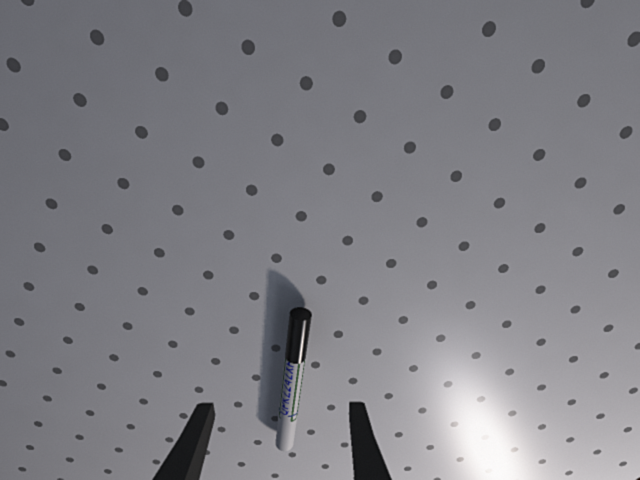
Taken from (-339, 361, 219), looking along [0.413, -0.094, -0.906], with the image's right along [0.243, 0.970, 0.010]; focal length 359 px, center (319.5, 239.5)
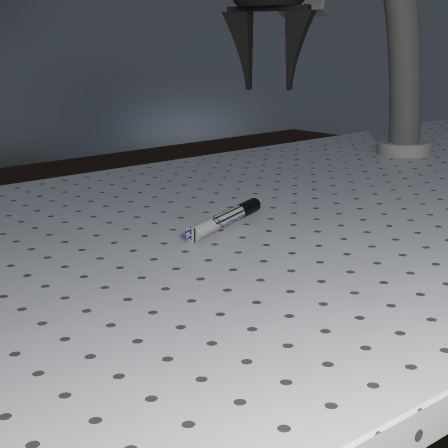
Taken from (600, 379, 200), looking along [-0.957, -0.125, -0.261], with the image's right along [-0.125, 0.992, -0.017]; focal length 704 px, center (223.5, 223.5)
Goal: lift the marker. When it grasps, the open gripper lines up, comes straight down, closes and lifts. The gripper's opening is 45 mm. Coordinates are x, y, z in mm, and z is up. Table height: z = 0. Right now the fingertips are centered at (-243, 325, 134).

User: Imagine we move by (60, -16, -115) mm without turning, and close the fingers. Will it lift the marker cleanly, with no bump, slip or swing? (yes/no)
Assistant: no
